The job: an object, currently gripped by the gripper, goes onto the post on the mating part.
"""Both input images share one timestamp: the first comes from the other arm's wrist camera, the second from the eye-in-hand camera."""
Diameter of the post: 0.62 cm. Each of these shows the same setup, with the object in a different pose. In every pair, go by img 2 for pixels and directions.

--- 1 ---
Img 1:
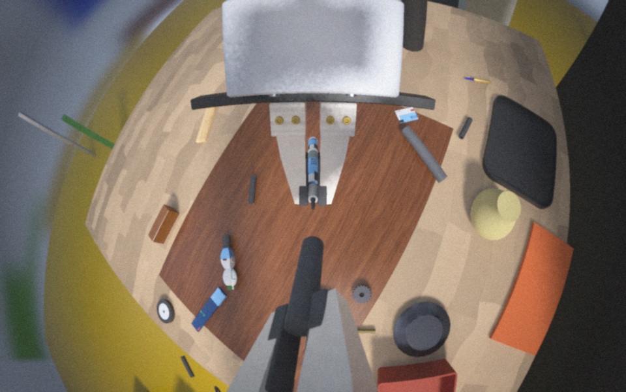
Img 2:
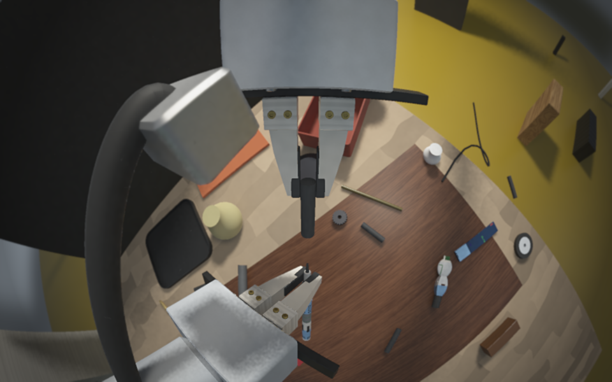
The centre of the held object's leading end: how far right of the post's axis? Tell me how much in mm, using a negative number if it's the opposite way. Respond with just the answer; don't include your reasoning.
0.0
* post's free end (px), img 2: (307, 263)
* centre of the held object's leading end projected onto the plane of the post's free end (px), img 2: (307, 263)

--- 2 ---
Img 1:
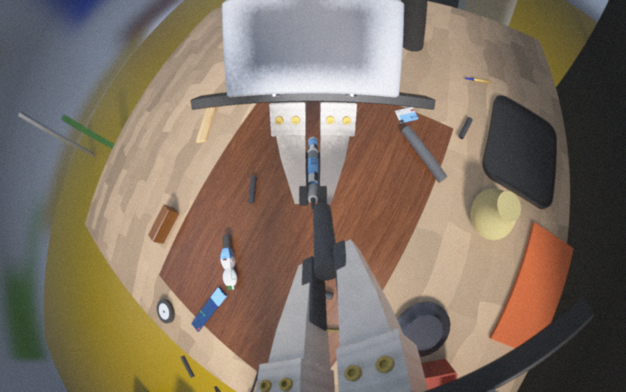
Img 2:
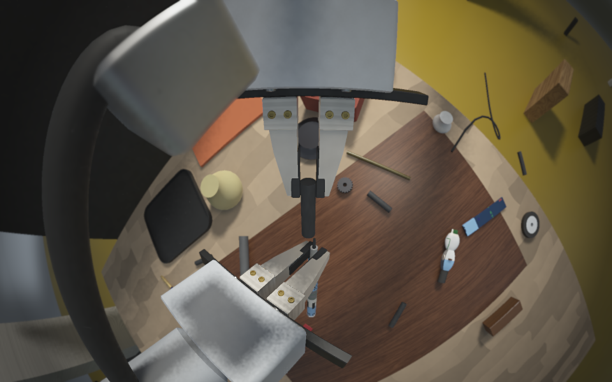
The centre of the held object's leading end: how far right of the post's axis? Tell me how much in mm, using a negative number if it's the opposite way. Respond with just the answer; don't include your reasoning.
-4.4
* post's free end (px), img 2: (314, 238)
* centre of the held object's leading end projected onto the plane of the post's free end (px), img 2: (308, 236)

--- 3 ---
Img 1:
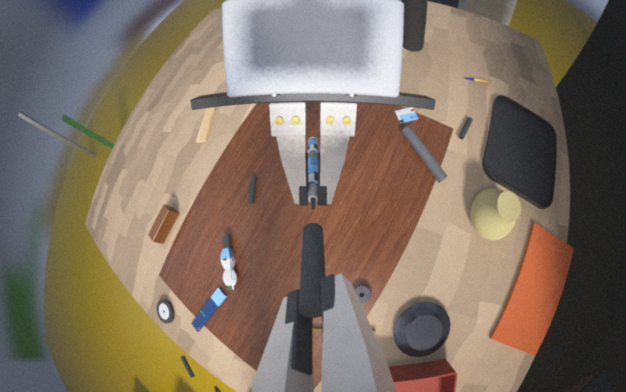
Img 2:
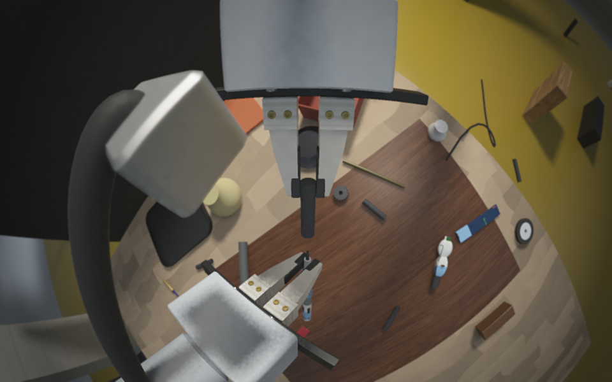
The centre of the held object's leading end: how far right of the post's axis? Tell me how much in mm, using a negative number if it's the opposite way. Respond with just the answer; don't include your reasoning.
0.0
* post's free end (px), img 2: (307, 251)
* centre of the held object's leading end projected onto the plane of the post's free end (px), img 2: (307, 251)

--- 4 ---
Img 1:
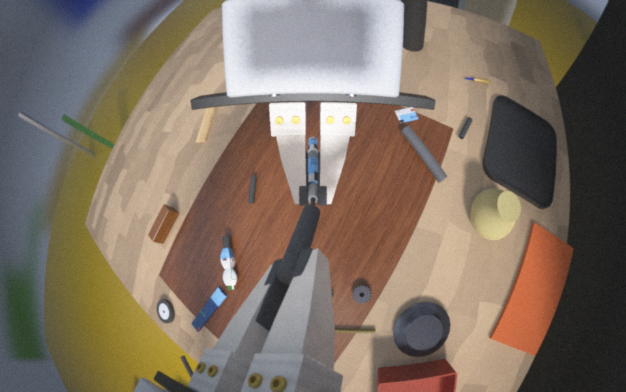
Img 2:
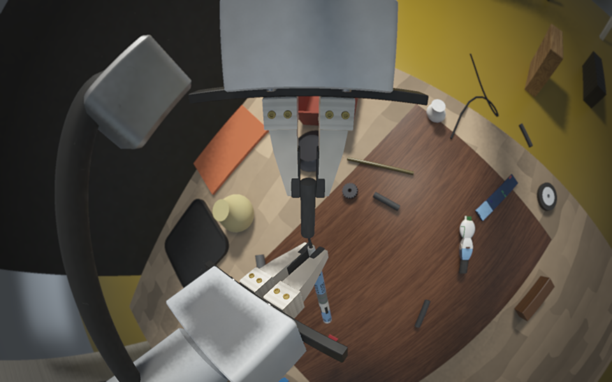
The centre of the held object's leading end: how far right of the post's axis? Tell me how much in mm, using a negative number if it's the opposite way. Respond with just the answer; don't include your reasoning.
-0.2
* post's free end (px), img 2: (308, 238)
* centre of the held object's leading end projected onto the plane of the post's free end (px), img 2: (308, 239)

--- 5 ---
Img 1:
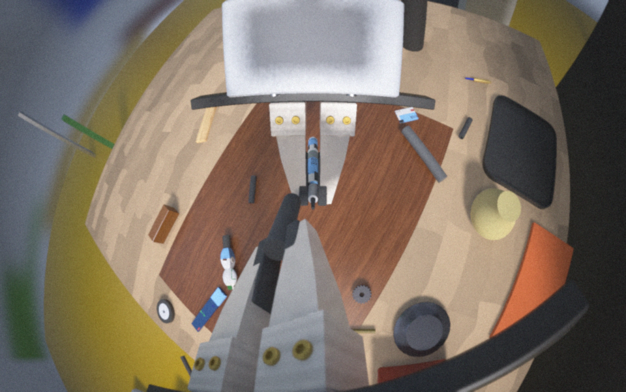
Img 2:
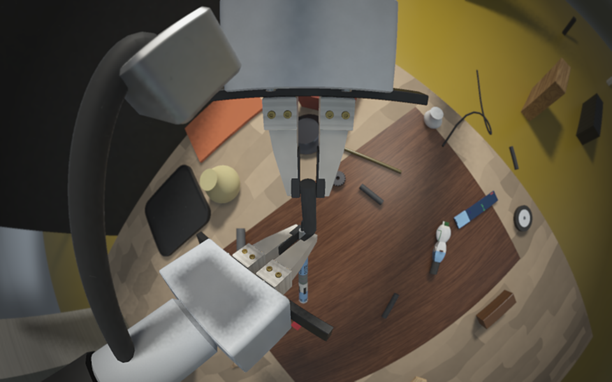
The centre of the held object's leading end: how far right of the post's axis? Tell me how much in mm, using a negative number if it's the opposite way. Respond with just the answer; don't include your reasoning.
5.8
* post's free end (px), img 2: (302, 221)
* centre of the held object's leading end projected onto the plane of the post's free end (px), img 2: (309, 230)
